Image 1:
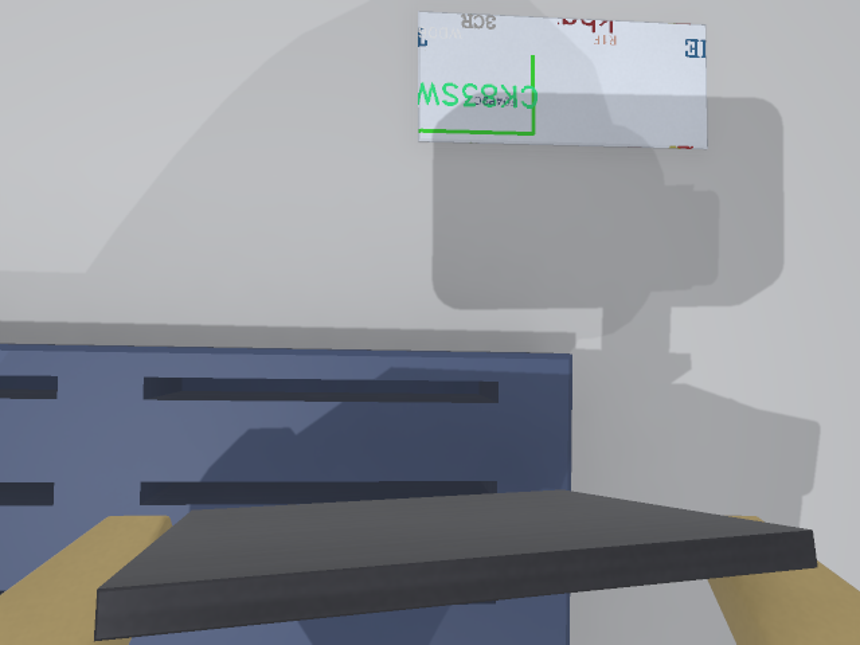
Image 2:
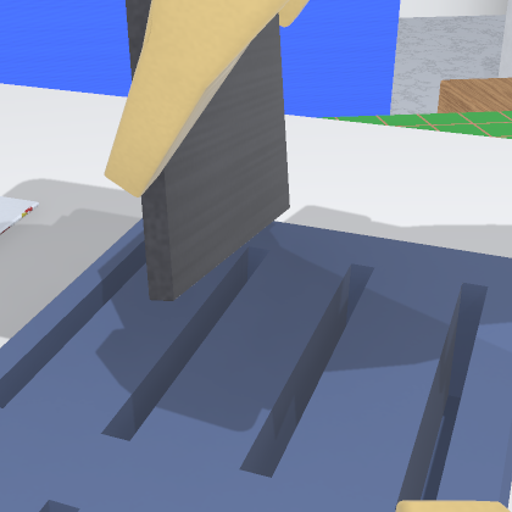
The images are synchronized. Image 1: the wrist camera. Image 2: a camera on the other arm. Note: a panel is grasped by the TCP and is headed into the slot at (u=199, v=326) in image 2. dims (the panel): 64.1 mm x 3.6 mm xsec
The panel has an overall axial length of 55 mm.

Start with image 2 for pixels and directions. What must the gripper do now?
Tilt the panel's rear end 6° right and 11° closer to the camera, pivoting on its leading end. Shift the panel 4.6 mm left and 11.4 mm closer to the camera. Then guide it straight in.
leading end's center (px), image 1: (391, 509)
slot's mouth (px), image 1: (323, 492)
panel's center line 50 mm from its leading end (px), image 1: (490, 565)
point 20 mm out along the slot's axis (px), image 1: (312, 524)
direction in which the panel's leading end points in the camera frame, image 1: [-0.25, 0.18, 0.95]
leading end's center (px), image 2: (231, 246)
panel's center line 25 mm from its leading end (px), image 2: (221, 93)
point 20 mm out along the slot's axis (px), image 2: (202, 207)
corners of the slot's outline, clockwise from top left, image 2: (248, 246), (270, 250), (129, 441), (100, 433)
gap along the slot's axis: 8.7 mm
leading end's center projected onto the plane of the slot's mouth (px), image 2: (229, 294)
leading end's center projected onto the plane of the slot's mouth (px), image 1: (390, 497)
